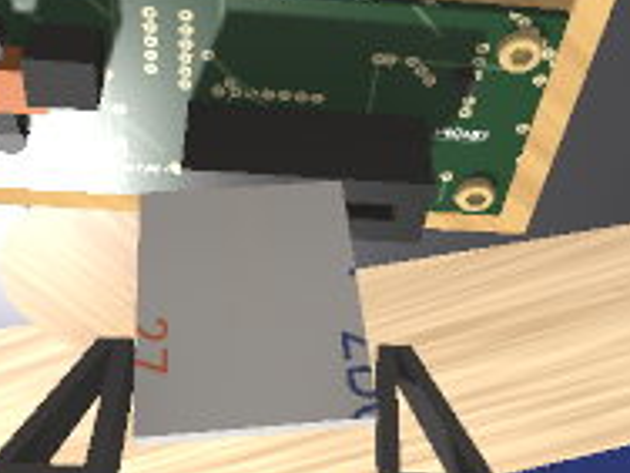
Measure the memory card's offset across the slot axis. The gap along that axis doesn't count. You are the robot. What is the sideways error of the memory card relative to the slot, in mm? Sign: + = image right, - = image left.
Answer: -8 mm
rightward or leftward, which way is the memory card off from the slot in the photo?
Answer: leftward
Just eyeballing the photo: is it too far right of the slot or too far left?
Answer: It's too far left.
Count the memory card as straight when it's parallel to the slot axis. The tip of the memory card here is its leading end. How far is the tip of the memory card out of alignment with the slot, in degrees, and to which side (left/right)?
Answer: 5 degrees, left
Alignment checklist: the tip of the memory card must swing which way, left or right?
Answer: right
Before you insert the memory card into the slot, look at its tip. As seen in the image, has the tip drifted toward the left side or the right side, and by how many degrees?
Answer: The left side, 5 degrees
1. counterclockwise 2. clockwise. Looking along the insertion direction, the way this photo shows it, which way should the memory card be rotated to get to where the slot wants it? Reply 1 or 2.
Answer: 2
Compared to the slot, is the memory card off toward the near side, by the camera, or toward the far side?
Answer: Toward the near side, 12 mm.
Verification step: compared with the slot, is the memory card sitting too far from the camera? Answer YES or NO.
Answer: NO
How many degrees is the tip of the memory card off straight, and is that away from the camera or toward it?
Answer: 2°, toward the camera
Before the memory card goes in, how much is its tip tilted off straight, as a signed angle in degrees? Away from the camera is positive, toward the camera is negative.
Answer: -2°
